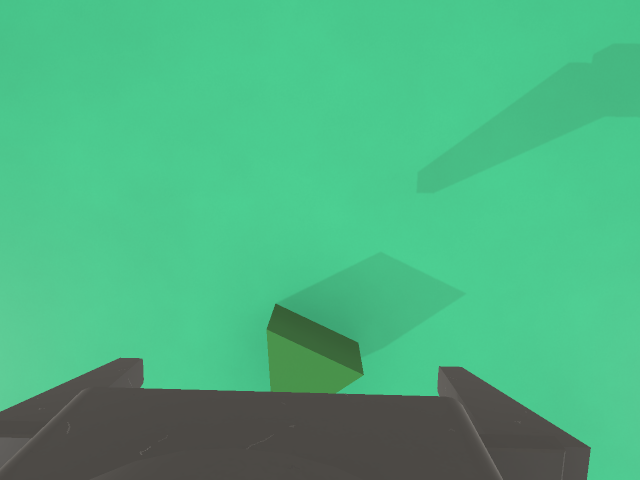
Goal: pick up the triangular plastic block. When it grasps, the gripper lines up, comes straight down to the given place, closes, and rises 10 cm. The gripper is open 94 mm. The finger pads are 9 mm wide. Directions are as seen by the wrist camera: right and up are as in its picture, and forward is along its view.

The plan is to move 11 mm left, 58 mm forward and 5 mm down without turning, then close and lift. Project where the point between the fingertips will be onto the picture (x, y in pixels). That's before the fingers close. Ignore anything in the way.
(272, 348)

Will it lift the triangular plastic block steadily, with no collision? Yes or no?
Yes

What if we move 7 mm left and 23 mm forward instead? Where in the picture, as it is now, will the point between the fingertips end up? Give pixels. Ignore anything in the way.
(274, 357)

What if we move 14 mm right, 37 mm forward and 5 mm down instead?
(330, 361)

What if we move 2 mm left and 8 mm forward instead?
(284, 367)

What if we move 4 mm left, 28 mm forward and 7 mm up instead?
(283, 333)

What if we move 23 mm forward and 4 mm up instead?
(294, 345)

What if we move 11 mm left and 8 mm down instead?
(254, 399)

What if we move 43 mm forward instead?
(296, 345)

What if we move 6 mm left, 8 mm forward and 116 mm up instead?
(273, 20)
